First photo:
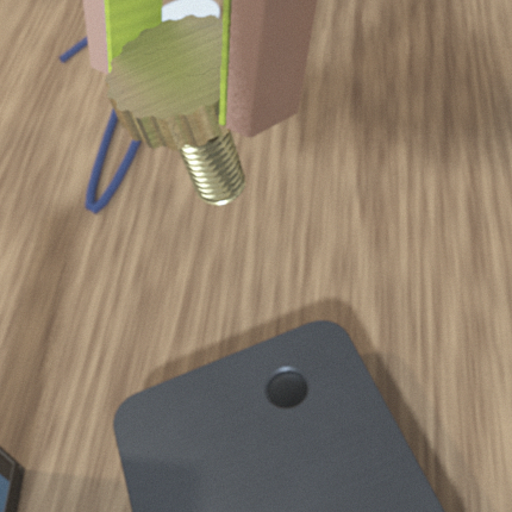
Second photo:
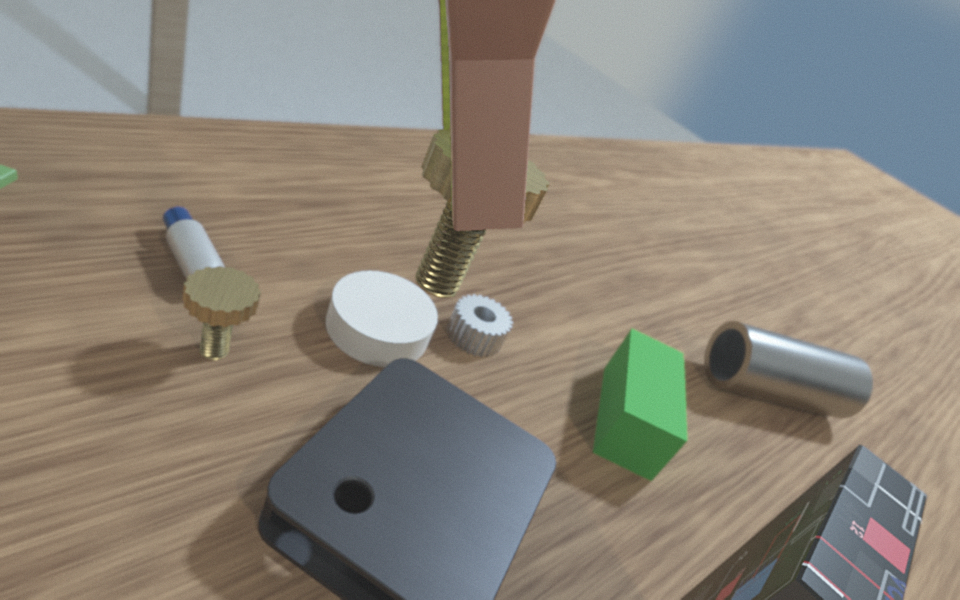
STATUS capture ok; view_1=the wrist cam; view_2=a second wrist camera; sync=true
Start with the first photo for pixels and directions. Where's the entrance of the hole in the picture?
[286, 387]

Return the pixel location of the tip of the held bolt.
[221, 185]

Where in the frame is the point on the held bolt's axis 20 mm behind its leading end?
[194, 111]

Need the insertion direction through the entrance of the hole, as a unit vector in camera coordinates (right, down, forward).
[0.26, 0.63, 0.73]

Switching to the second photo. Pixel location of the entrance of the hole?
[353, 494]

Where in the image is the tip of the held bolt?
[435, 284]

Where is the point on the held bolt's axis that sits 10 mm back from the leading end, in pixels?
[452, 247]

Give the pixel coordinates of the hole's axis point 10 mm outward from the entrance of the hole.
[362, 474]

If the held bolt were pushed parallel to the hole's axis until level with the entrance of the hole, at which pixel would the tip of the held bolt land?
[350, 494]

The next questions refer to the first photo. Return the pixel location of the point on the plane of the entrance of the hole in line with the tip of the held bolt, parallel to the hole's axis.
[289, 384]

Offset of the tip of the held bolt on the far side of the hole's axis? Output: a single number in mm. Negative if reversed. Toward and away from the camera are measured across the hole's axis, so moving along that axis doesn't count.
1

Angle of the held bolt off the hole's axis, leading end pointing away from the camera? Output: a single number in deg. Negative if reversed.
4

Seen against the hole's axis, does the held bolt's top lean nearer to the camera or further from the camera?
Nearer

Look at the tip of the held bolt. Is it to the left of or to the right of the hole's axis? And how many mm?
1 mm right

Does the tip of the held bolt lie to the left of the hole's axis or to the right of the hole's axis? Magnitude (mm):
1 mm right
